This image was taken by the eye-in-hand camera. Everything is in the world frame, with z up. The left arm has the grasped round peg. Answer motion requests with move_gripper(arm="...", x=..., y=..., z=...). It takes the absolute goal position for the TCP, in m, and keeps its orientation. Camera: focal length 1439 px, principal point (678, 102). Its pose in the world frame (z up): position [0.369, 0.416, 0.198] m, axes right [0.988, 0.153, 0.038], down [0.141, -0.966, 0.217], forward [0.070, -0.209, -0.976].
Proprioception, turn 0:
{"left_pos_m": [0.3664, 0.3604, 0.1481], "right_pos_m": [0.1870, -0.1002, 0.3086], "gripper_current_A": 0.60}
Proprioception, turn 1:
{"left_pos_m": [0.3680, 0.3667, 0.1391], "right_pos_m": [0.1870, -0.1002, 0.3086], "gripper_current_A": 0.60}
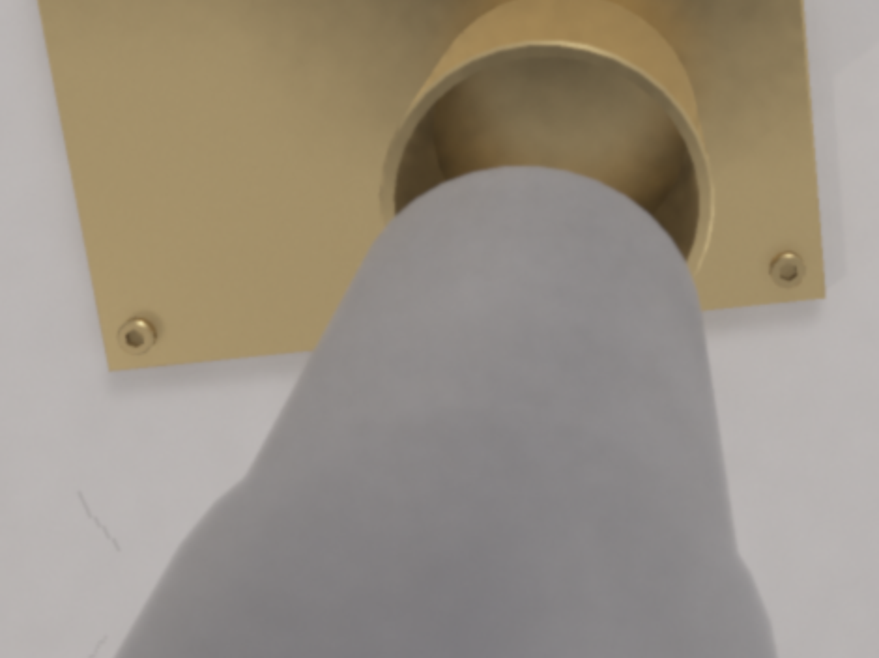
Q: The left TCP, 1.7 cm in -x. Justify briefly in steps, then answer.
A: Now at [0.3680, 0.3667, 0.1391]
Move by [-0.0170, 0.0000, 0.0000]
x: 0.3680 - 0.0170 = 0.3510
y: 0.3667 + 0.0000 = 0.3667
z: 0.1391 + 0.0000 = 0.1391
=> move_gripper(arm="left", x=0.3510, y=0.3667, z=0.1391)
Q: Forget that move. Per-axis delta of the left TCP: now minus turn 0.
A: [0.0016, 0.0063, -0.0090]
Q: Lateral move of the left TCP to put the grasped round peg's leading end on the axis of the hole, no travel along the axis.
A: move_gripper(arm="left", x=0.3679, y=0.3666, z=0.1391)
